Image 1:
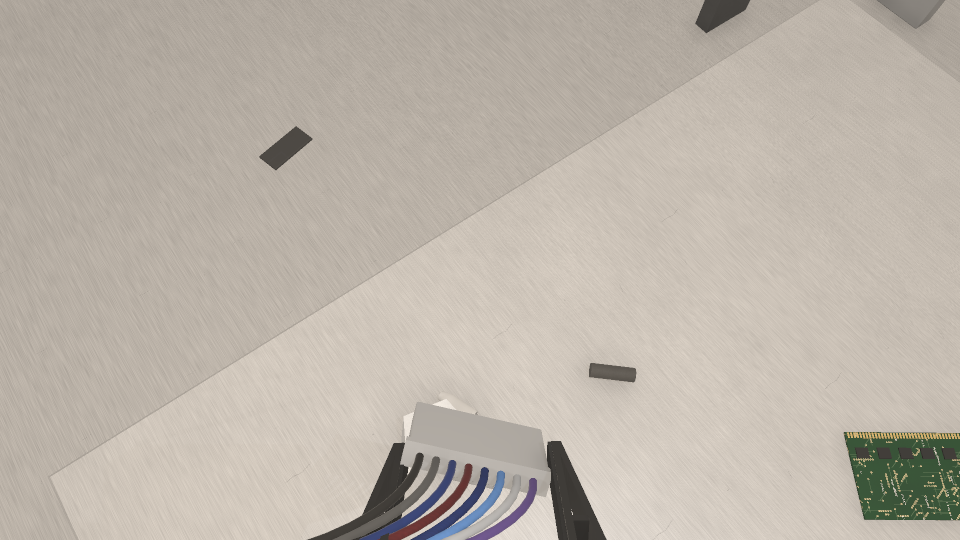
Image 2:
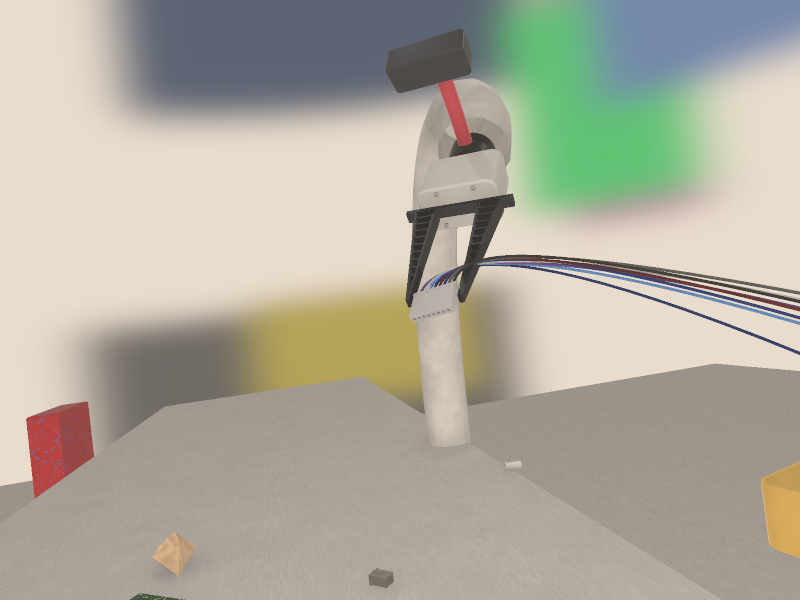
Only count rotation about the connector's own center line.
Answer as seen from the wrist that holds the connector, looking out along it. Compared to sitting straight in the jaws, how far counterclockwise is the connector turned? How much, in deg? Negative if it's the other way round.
-14
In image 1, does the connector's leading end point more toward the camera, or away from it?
away
